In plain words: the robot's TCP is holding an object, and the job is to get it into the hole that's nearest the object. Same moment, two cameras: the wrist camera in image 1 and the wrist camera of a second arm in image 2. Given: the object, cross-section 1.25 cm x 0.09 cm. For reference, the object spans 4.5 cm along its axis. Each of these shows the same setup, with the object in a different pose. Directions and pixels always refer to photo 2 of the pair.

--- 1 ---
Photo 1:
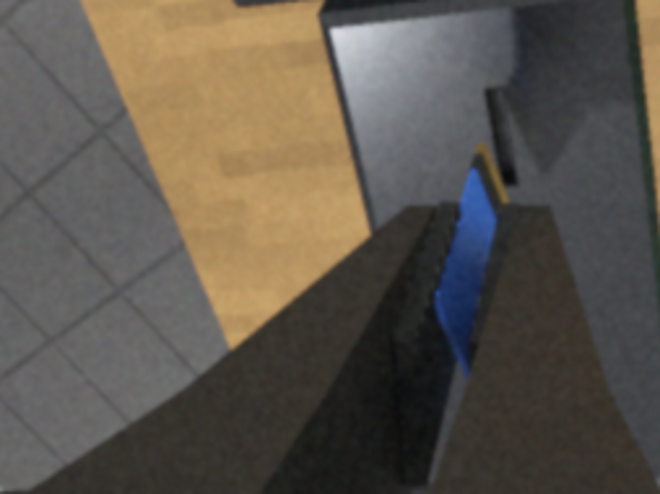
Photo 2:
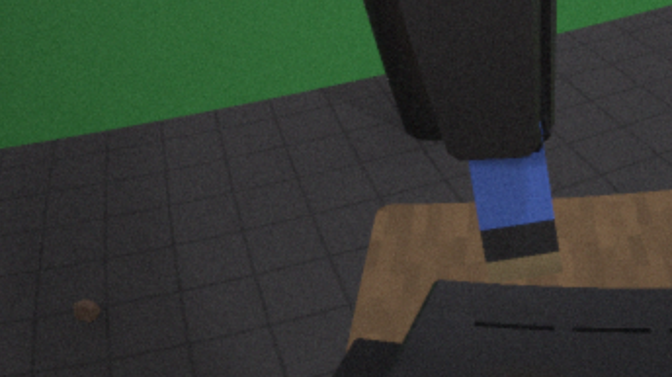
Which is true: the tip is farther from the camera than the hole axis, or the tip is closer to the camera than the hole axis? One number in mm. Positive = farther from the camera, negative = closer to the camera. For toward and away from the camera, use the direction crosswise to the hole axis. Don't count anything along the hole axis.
-0.2
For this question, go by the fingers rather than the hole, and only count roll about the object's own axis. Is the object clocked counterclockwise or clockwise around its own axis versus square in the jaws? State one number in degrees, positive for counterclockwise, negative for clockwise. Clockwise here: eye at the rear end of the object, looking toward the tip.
19.2
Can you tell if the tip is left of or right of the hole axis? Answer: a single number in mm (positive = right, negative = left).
2.1
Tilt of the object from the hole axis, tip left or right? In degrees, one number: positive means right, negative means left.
7.9
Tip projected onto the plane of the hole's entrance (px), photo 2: (526, 326)

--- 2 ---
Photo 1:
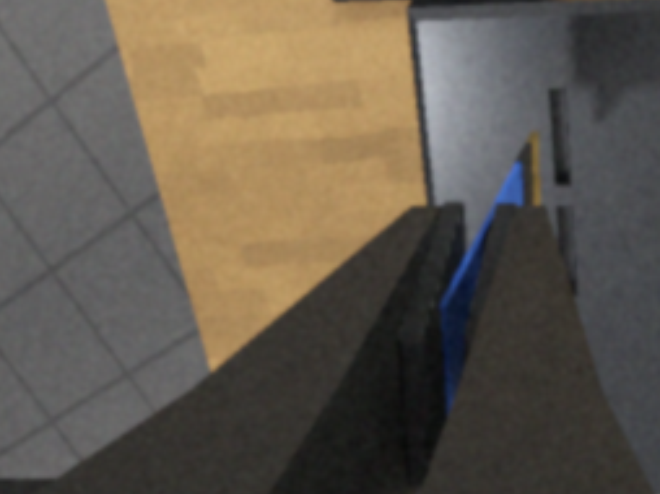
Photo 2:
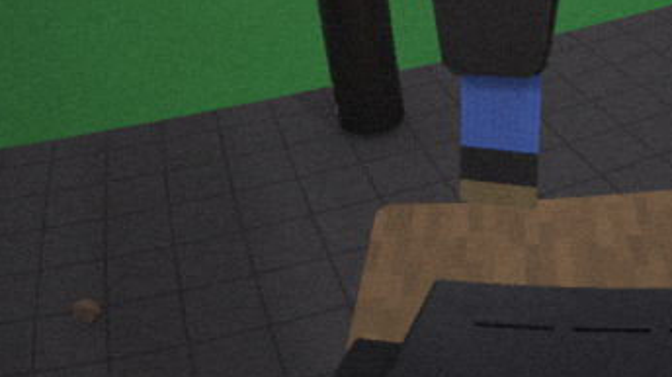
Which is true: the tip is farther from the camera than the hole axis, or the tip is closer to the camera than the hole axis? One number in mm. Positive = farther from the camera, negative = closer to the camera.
-1.5
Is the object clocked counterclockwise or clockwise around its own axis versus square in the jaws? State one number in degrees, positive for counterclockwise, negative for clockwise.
0.2
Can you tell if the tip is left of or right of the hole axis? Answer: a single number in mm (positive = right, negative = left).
-2.4
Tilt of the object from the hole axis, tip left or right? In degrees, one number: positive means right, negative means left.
-1.5
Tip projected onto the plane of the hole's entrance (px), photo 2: (500, 329)

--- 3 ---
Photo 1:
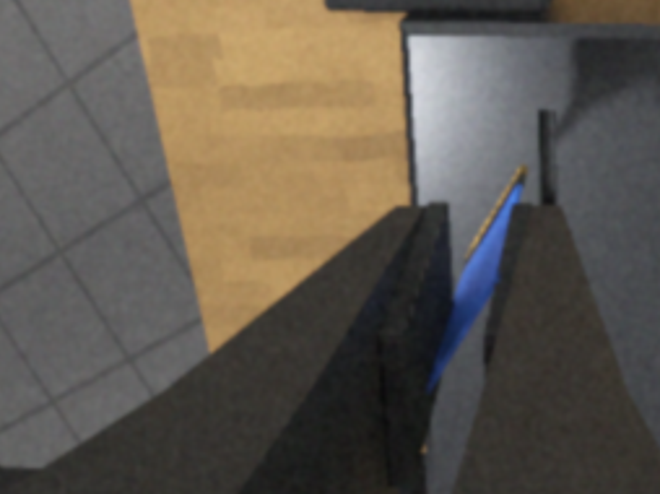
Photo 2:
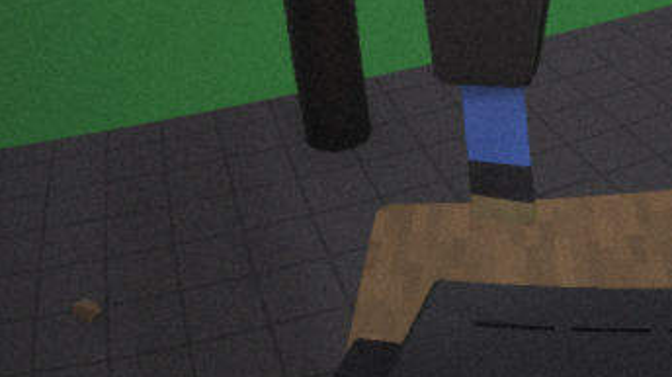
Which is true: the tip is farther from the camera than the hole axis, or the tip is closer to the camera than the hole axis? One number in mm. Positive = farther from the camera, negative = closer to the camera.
-4.0
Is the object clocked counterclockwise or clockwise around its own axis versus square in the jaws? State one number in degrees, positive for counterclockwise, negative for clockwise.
-31.8
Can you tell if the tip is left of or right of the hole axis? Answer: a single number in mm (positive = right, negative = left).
-1.3
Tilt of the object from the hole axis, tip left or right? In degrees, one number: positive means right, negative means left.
5.0
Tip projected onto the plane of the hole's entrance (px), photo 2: (506, 336)

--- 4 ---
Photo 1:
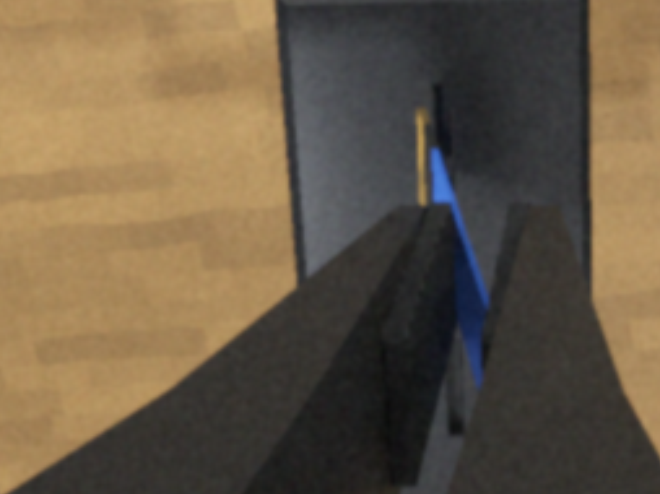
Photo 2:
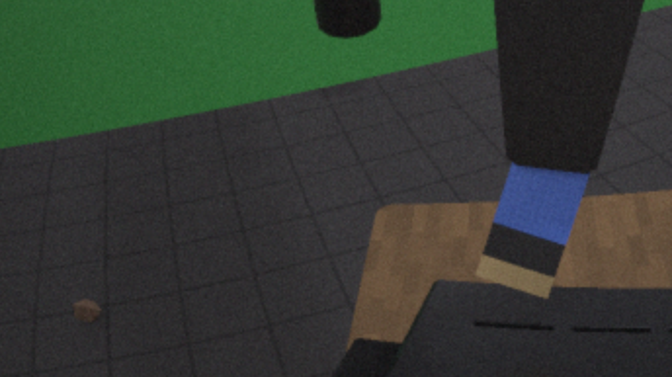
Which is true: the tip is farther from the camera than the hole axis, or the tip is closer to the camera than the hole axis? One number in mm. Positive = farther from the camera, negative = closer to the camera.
-2.8
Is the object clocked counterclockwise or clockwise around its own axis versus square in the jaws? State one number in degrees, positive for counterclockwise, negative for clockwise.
-3.3
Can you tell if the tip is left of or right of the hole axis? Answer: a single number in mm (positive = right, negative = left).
-0.3
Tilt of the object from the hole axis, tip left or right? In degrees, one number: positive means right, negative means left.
-17.7
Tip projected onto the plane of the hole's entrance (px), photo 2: (512, 332)
